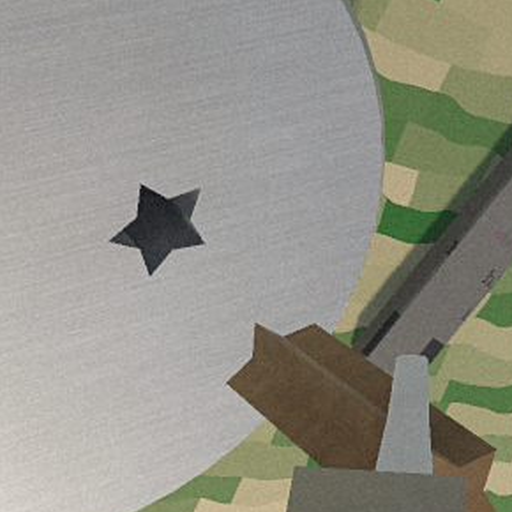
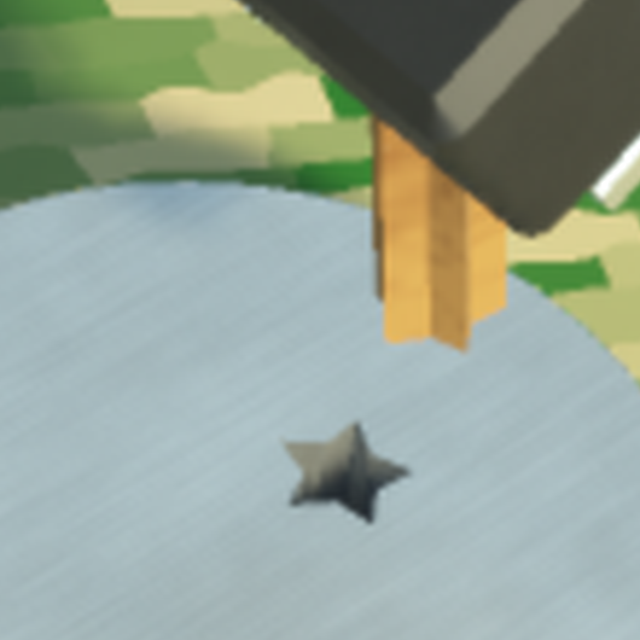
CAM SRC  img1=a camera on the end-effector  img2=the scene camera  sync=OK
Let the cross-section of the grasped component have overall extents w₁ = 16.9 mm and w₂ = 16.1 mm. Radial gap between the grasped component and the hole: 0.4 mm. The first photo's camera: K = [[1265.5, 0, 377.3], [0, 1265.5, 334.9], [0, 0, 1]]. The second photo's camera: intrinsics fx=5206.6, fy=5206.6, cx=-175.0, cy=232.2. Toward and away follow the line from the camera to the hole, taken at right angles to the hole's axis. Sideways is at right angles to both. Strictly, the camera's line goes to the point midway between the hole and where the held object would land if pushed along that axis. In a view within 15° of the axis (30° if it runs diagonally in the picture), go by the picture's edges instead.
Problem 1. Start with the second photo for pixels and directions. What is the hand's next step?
Tilt the grasped component's back end 9° right and 7° toward the camera, pivoting on its tip. Move the grasped component 8 mm left and 2 mm away from the camera. Then push it straight in.
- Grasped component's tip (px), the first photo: [277, 366]
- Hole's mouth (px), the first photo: [161, 227]
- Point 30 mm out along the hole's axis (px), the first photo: [239, 313]
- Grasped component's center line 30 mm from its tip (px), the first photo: [374, 443]
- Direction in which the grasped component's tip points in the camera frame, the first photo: [-0.51, -0.33, 0.79]
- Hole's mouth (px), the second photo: [342, 472]
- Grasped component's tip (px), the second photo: [436, 313]
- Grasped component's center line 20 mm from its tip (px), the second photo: [434, 188]
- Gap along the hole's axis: 36 mm
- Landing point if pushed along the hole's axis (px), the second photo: [401, 496]
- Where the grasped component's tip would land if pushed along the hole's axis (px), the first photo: [183, 260]
